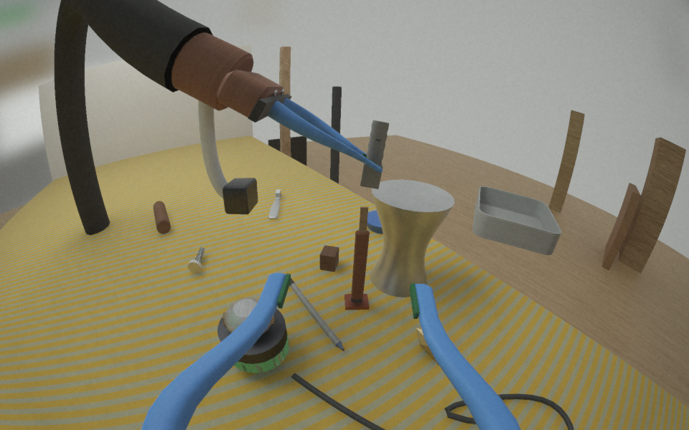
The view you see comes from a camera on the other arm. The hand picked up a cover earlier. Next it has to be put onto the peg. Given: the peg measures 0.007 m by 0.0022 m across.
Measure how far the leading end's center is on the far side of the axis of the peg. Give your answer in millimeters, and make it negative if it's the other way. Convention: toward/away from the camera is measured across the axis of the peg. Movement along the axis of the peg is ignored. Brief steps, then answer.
Leading end at (369, 185), peg at (364, 207)
Gap along the axis ≈ 15.5 mm
Pushed straight on, it lands at (368, 201)
Its miss has a component of 5.7 px further from the camera
Scale that way ≈ 0.46 px/mm
Offset = 5.7 / 0.46 = 12.4 mm
Answer: 12.4
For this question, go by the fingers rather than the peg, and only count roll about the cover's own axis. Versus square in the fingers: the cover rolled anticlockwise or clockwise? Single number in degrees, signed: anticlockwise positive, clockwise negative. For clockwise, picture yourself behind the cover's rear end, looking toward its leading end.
-9
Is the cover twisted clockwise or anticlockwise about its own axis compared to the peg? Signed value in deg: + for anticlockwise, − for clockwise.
-8
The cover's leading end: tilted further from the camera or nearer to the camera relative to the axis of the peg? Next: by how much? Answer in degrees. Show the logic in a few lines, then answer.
If it were straight, the cover would be seen about 70° from end-on
It's seen about 73° from end-on
Its rear end leans 73 - 70 = 3° further from the camera, so its leading end points nearer to the camera
Answer: nearer, 3°
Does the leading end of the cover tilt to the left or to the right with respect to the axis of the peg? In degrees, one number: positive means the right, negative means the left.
-6
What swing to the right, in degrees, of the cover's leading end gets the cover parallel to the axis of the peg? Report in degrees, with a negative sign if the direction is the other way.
6
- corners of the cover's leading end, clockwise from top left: (360, 182), (378, 185), (378, 189), (360, 186)
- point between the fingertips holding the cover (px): (379, 167)
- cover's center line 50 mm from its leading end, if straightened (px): (373, 129)
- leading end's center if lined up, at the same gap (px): (365, 190)
